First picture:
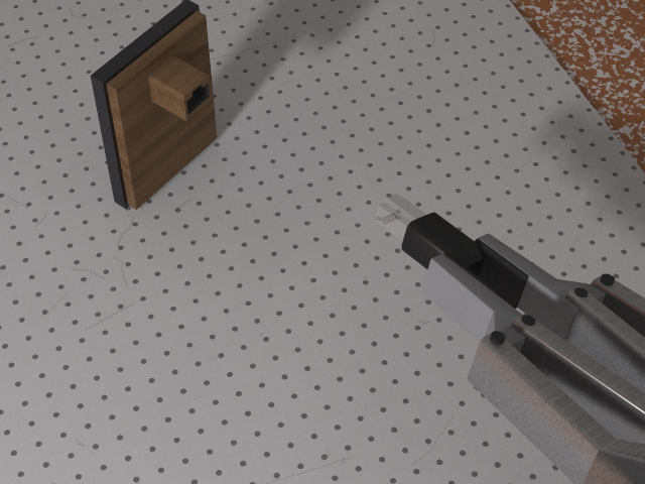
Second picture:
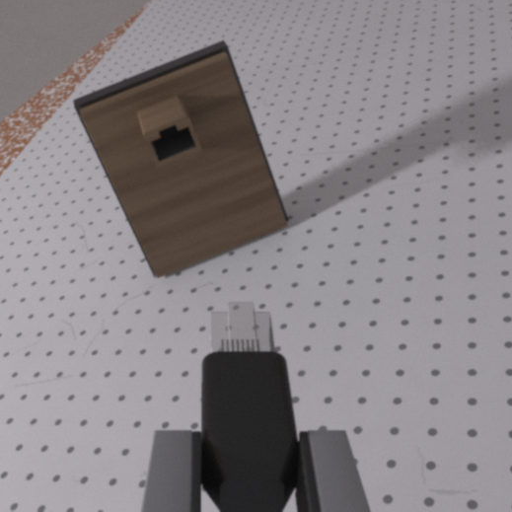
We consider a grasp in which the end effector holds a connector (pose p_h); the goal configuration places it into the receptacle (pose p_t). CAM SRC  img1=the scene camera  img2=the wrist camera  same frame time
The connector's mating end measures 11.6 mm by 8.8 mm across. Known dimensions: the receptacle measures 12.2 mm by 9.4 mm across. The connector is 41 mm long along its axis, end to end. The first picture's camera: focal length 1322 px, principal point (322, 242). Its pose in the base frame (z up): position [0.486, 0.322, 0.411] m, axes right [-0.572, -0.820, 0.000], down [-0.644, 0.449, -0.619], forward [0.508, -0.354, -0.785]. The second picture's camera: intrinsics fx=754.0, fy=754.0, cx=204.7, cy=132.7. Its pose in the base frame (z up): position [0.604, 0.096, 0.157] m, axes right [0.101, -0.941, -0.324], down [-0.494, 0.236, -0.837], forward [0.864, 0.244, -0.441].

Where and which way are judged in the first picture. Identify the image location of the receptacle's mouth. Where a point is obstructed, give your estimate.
(198, 98)

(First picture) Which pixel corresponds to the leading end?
(387, 207)

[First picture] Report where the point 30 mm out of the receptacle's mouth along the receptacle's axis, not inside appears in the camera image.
(260, 135)

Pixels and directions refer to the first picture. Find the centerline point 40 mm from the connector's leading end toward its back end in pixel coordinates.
(471, 270)

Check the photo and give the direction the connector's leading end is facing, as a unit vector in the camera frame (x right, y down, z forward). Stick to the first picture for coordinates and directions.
[-0.67, -0.54, 0.51]

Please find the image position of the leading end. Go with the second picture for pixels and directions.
(240, 324)

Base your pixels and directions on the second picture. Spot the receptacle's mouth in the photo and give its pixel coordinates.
(173, 144)

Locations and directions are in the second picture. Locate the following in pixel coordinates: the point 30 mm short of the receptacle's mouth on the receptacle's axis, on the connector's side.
(189, 191)

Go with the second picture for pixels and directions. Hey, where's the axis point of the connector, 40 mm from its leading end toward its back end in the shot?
(251, 495)

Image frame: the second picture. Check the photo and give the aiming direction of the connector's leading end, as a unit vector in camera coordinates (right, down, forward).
[0.00, -0.40, 0.91]

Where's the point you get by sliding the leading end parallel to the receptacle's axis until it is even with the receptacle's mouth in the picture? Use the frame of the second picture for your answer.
(175, 143)

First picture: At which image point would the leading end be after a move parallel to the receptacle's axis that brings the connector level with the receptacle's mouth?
(199, 97)

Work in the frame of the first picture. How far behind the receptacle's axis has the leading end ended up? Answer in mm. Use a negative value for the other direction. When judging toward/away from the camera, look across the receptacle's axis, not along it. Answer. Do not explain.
0.3

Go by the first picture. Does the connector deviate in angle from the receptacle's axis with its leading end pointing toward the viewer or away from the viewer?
away

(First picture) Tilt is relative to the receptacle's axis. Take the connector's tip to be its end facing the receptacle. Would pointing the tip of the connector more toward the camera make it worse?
No

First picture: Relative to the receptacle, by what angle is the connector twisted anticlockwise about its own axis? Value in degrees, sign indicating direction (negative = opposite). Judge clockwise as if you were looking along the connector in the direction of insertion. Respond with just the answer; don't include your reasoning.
-19.3

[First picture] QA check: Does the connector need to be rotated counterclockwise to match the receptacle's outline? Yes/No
Yes

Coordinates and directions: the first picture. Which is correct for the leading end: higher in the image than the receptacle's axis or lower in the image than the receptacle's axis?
higher
